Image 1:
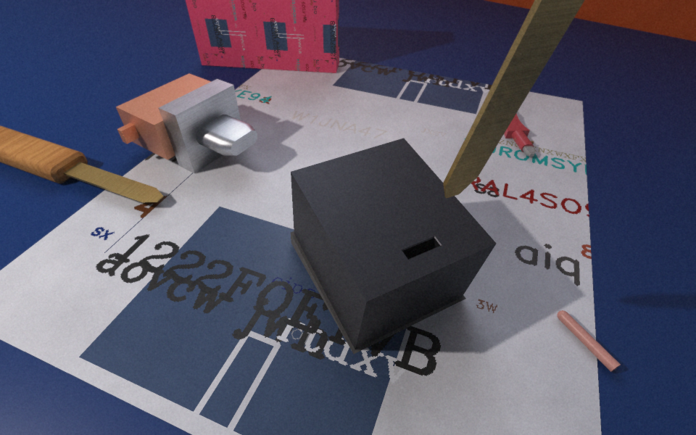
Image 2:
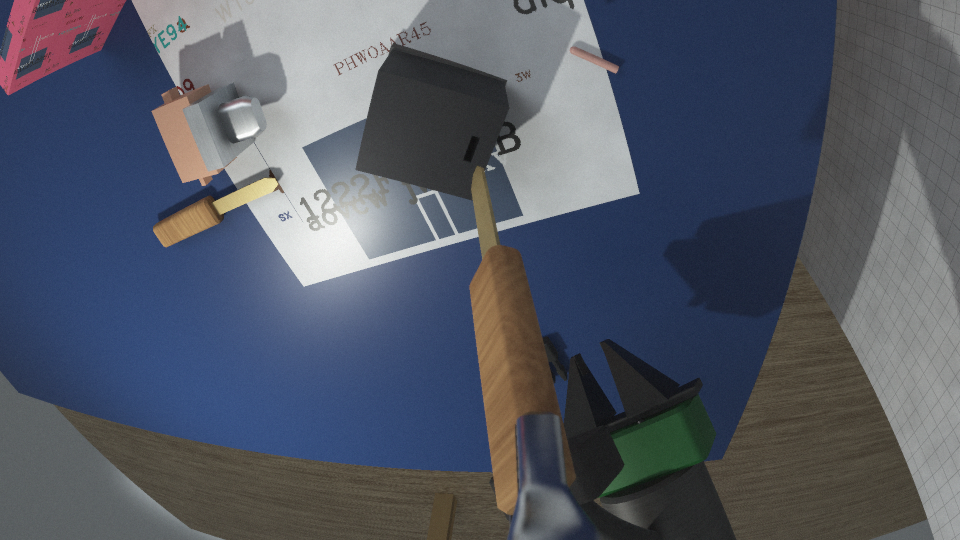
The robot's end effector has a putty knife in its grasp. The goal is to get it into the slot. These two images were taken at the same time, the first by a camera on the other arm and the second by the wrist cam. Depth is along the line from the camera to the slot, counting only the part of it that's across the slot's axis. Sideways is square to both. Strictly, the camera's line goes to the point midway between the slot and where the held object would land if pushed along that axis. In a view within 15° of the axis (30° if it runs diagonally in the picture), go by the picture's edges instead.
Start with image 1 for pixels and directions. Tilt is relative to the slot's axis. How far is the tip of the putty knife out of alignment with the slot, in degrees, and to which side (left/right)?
4 degrees, left
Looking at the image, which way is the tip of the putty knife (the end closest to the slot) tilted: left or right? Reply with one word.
left
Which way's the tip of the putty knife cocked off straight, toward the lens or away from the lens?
Away
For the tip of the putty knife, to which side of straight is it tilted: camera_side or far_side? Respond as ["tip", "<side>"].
["tip", "far_side"]
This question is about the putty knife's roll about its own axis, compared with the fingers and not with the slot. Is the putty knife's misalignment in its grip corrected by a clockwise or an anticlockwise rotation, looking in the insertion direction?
Anticlockwise
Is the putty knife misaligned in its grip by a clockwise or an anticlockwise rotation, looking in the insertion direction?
Clockwise
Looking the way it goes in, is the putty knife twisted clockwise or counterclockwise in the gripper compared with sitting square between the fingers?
It's twisted clockwise in the gripper.
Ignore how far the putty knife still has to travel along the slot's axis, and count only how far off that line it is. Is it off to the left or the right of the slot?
right
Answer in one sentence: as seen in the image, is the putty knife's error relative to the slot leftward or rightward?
Its error is rightward.
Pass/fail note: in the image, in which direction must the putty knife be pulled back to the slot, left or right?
Left
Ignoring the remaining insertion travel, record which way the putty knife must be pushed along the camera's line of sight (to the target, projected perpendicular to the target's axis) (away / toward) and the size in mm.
Toward, 2.2 mm
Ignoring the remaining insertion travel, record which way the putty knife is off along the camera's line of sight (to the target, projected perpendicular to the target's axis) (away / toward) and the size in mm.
Away, 2.2 mm
